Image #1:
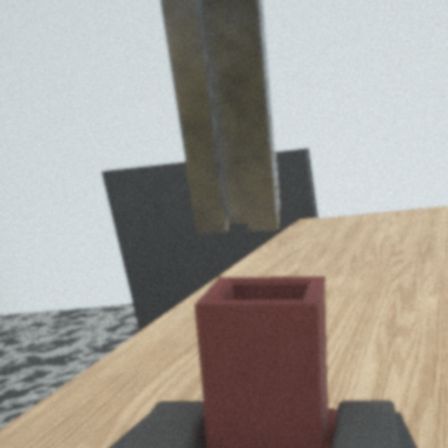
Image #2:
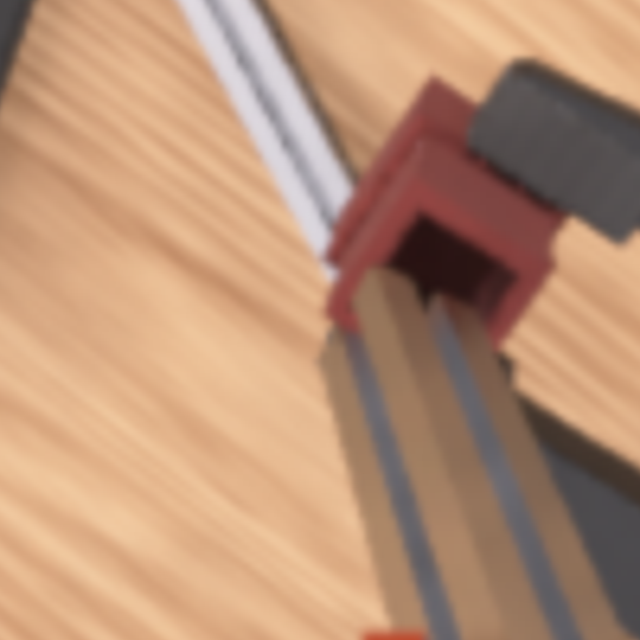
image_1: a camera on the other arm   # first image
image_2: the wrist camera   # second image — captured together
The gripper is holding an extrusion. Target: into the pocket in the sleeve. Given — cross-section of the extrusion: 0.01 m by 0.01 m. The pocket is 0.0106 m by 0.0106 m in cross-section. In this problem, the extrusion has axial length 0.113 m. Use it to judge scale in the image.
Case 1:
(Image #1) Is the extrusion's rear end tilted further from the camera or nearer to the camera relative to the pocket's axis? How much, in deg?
13° nearer
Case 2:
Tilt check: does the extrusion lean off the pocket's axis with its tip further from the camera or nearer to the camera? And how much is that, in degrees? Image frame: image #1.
13° further
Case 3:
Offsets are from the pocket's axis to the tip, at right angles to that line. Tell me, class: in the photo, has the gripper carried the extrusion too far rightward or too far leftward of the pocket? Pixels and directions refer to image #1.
It has carried it too far leftward.
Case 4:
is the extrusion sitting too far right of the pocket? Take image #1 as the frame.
no
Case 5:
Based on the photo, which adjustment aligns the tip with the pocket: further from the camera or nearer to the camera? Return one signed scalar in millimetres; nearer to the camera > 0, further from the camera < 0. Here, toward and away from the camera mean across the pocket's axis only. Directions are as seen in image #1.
2
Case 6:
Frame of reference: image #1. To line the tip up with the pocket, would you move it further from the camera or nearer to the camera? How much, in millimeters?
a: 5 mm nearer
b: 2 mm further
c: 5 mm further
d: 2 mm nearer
d
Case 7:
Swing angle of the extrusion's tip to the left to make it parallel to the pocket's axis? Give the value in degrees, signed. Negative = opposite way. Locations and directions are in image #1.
2
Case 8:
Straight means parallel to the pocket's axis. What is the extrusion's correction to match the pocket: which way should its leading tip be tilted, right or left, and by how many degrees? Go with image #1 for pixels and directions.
Left, 2 degrees
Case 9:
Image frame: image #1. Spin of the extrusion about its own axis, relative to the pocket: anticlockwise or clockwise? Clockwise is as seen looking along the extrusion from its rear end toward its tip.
Anticlockwise
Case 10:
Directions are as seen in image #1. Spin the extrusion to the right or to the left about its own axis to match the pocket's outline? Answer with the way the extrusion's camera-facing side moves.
Left
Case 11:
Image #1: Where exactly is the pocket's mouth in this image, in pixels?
(265, 289)
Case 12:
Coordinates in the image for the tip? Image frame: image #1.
(240, 216)
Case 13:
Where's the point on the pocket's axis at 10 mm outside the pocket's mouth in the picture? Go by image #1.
(260, 212)
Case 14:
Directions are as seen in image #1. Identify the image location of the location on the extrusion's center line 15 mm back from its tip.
(226, 95)
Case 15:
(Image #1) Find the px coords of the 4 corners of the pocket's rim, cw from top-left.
(232, 279), (308, 279), (301, 299), (216, 299)
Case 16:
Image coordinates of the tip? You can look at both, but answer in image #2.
(396, 335)
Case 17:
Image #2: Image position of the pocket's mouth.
(438, 292)
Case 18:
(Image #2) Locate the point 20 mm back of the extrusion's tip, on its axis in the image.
(432, 436)
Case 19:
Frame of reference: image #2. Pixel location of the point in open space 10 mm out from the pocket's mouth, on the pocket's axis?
(433, 321)
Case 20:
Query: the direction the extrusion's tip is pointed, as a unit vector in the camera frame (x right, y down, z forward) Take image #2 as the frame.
[-0.19, -0.36, 0.92]
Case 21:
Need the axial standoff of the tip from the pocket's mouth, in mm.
9
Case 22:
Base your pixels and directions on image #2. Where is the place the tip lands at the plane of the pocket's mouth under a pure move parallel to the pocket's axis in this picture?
(402, 307)
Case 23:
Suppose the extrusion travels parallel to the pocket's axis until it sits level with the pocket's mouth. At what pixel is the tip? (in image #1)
(244, 285)
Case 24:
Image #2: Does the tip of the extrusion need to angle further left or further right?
Further right
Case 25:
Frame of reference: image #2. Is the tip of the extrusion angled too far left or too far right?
Too far left
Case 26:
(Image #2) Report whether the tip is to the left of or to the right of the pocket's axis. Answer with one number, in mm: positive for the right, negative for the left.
-3
